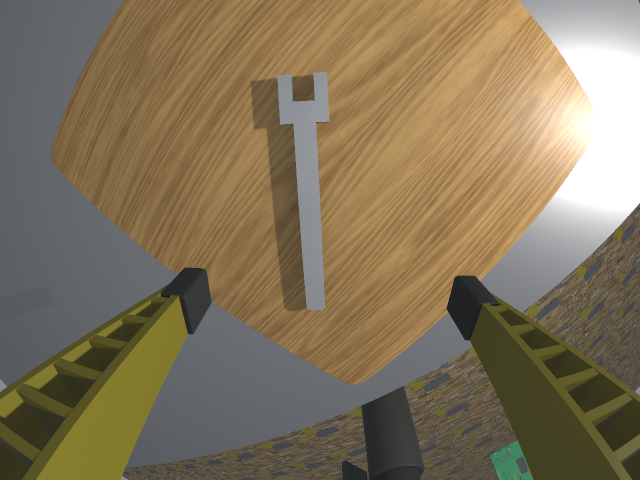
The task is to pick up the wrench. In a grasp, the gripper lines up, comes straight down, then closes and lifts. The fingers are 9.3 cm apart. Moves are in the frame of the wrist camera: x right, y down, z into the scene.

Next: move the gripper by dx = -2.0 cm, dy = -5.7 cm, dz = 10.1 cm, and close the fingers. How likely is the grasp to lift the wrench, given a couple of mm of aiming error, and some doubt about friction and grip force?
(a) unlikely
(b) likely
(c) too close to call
c

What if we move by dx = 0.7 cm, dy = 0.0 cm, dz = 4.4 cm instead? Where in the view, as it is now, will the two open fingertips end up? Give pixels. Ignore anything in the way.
(252, 274) and (427, 278)

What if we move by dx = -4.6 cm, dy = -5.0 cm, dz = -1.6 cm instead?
(96, 157) and (335, 146)
